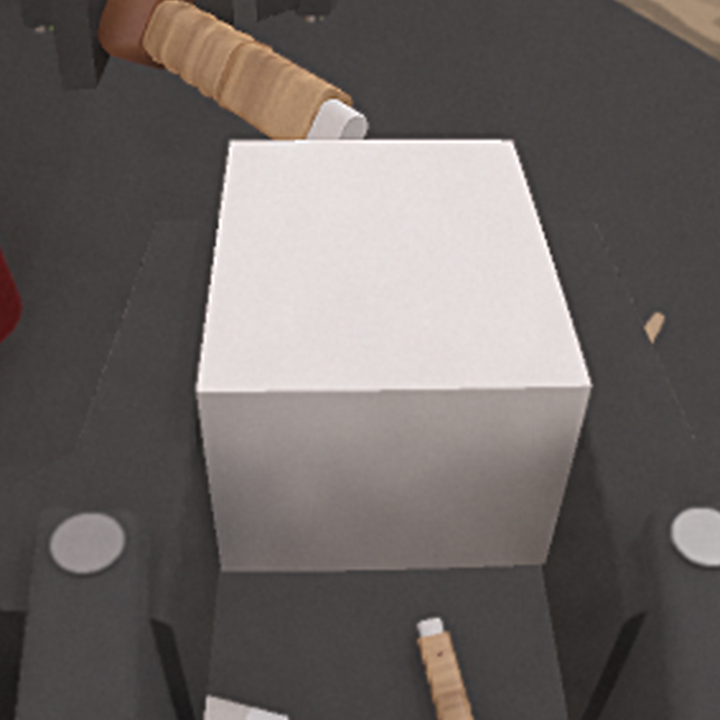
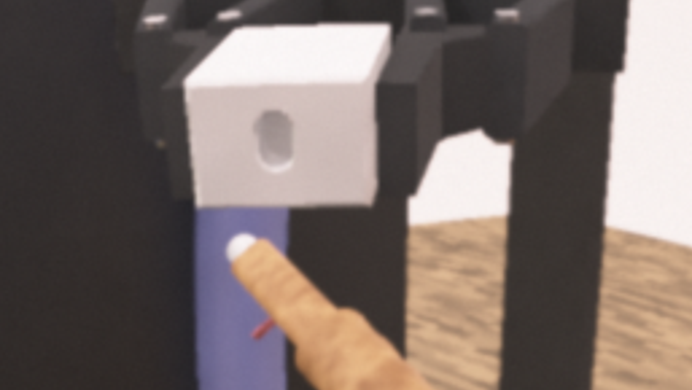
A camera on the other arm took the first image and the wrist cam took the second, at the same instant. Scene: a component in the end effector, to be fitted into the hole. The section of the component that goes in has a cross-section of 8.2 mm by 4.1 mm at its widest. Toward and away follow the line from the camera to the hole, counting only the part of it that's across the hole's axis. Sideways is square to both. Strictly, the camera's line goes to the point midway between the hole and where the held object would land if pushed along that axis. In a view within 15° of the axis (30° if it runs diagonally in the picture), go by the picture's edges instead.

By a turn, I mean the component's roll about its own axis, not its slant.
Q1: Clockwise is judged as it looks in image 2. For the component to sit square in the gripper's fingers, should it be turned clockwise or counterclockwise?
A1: clockwise
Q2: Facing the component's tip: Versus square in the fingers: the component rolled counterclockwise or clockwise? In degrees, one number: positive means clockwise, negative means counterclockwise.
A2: 30
